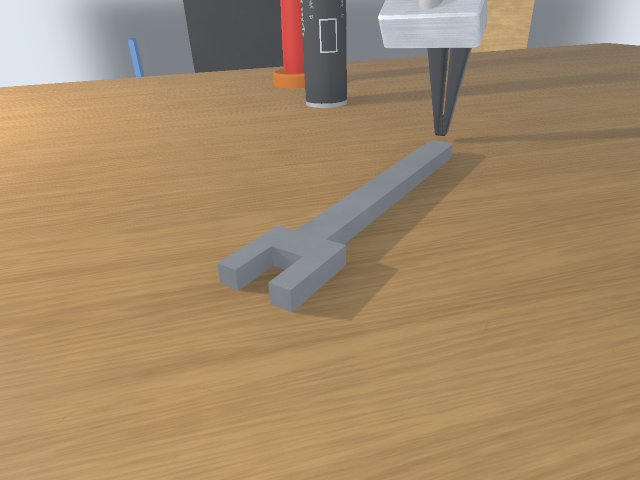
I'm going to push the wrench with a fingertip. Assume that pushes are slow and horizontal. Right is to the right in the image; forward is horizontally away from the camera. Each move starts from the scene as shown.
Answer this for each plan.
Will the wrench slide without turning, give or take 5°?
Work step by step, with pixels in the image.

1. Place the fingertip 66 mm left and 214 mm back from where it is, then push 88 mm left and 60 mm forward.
Center of mass: (367, 202)
Path: (411, 259) to (246, 212)
Looking along the push, its line passes 50 mm left of the center of mass.
Pushing on the left turns it clockwise.
Answer: No

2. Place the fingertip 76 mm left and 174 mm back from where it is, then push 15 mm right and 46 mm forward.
Center of mass: (367, 202)
Path: (381, 222) to (396, 190)
Looking along the push, its line passes 14 mm right of the center of mass.
The fingertip meets that side 74° from head-on, so it slides along it, and the force ends up near the center of mass.
Answer: Yes
